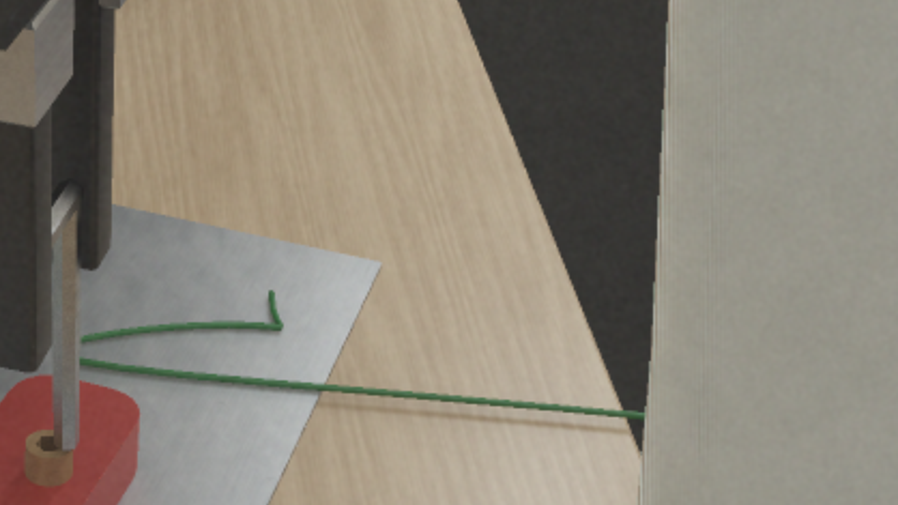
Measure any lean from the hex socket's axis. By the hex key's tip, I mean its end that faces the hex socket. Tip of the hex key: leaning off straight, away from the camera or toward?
Away
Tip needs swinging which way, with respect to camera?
Toward the camera.
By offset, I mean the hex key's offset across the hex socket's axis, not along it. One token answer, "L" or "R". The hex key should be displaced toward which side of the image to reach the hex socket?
L
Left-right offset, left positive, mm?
-4 mm
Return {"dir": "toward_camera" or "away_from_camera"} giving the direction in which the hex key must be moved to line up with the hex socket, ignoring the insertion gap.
{"dir": "away_from_camera"}
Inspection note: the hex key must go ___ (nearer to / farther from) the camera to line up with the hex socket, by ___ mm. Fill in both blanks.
Farther from, 2 mm
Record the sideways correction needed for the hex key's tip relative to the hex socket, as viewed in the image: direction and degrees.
Left, 2°
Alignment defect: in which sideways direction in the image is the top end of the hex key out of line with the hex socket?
Left
